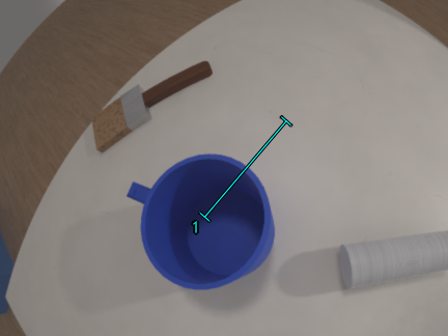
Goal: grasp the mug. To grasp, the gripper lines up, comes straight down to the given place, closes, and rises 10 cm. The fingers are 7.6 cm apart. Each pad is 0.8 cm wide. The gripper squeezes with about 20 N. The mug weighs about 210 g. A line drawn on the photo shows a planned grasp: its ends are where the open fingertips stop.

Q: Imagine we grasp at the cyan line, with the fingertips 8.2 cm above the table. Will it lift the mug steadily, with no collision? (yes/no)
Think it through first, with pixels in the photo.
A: Open fingertips: [204, 216] and [286, 121]
Way in: clear.
Between the pads: nothing. They close 0.3 cm short of it.
Answer: no
